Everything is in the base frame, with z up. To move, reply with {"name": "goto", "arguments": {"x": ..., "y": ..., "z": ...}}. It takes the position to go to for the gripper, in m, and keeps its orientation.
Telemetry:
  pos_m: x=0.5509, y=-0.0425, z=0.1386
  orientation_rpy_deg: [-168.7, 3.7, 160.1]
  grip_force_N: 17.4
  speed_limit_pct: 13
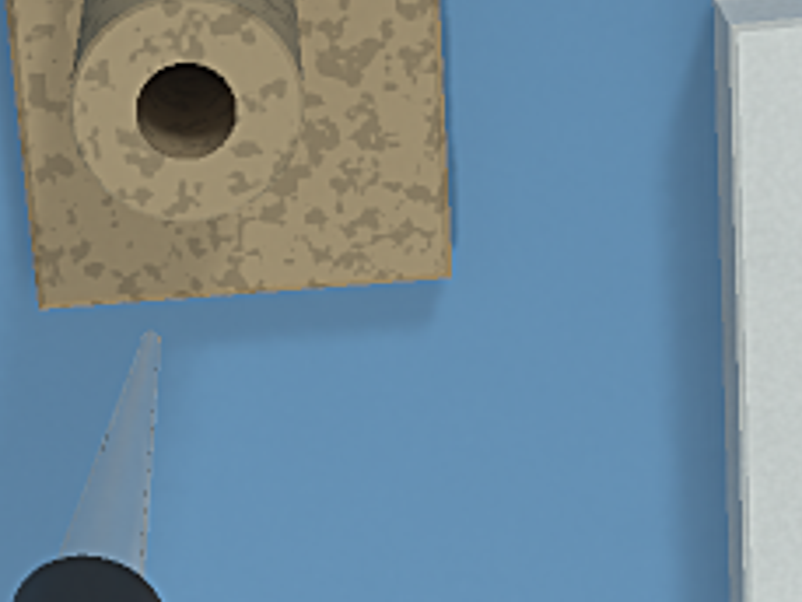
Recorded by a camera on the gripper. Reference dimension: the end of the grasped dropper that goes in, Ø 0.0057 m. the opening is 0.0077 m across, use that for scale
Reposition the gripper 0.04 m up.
{"name": "goto", "arguments": {"x": 0.5509, "y": -0.0425, "z": 0.1786}}
